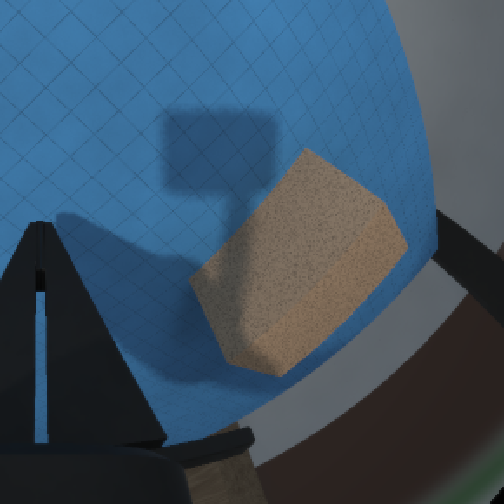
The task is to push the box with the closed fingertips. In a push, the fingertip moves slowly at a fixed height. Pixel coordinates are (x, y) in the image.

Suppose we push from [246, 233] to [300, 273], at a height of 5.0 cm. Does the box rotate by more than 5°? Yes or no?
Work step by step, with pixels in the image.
In the image, it goes mostly right.
The center of mass is at [300, 268]. Projected to the push's height, it's at [311, 281].
The push's line passes through the center of mass.
Pushing right, through the center of mass, slides it with almost no turn.
Answer: No
